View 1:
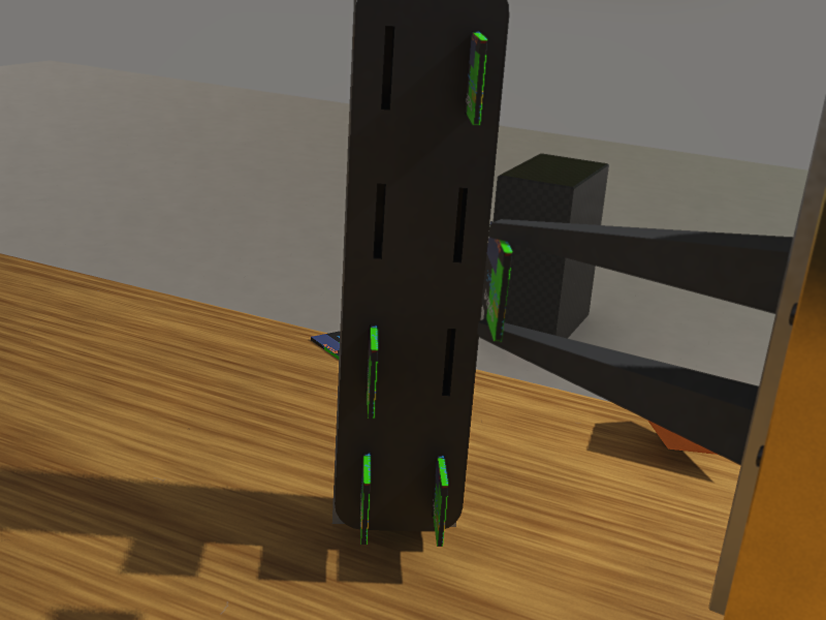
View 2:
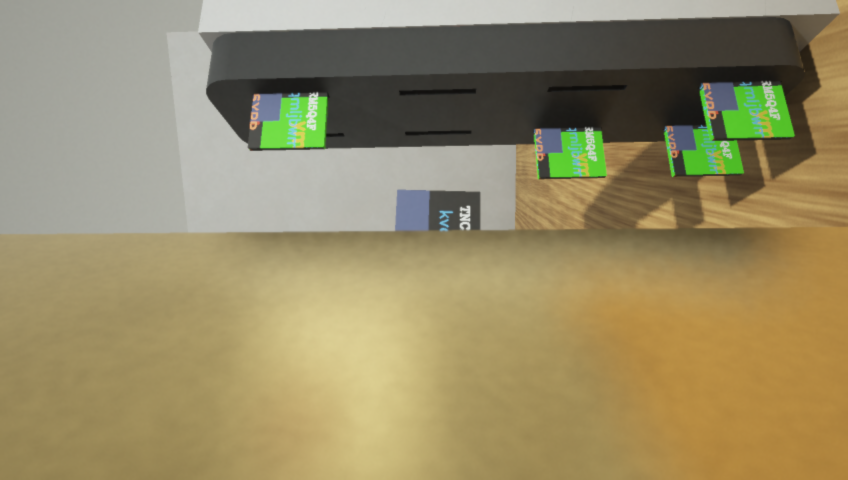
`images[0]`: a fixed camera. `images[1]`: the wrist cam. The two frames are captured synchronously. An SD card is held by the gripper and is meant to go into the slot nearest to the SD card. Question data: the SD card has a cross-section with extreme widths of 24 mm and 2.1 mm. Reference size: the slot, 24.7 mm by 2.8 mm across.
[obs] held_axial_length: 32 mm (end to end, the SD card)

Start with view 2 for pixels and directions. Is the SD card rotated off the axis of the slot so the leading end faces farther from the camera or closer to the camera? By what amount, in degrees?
Closer, 0.8°
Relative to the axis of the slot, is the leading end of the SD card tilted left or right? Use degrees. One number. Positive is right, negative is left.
+2.2
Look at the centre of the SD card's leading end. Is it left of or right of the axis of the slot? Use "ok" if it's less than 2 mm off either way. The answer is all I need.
ok
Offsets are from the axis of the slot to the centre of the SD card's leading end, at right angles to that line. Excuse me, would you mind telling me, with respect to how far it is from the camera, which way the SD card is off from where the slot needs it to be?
Too near the camera
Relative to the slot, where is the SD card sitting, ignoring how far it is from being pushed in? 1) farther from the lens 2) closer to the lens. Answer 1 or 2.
2
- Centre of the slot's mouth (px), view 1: [460, 225]
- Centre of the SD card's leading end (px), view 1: [489, 262]
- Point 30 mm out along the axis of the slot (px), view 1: [469, 254]
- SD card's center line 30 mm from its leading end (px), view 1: [502, 294]
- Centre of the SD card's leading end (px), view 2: [438, 191]
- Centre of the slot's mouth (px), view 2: [437, 92]
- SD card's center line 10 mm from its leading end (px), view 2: [437, 224]
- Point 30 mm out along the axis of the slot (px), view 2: [438, 177]
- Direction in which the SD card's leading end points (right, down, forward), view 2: [0.03, -0.96, 0.28]
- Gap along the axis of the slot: 36.8 mm
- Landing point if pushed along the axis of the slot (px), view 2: [437, 82]
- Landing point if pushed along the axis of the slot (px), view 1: [475, 226]
